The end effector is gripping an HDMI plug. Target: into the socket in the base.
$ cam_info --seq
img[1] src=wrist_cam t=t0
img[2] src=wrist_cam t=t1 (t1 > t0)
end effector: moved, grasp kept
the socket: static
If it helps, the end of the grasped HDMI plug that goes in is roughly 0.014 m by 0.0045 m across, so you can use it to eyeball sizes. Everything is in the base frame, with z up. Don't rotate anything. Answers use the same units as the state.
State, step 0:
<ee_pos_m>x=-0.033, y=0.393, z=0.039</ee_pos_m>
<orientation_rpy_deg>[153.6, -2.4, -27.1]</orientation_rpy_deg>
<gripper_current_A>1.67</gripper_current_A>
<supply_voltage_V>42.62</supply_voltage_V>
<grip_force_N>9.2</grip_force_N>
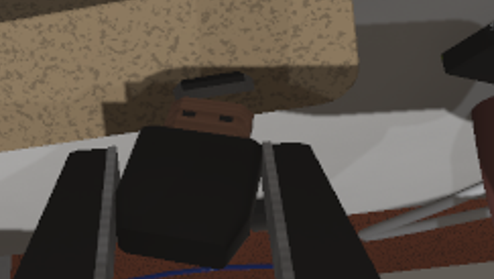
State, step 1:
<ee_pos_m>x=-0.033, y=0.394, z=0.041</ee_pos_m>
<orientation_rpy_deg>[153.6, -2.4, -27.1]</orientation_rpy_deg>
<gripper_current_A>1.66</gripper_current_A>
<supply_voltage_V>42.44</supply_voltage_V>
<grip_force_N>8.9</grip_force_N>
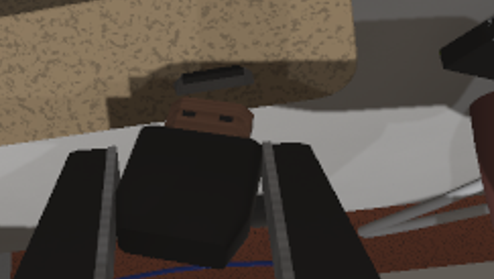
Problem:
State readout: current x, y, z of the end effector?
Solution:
x=-0.033, y=0.394, z=0.041
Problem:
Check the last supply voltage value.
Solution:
42.44 V
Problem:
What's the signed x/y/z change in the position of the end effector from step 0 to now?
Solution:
x=0.000, y=0.001, z=0.002
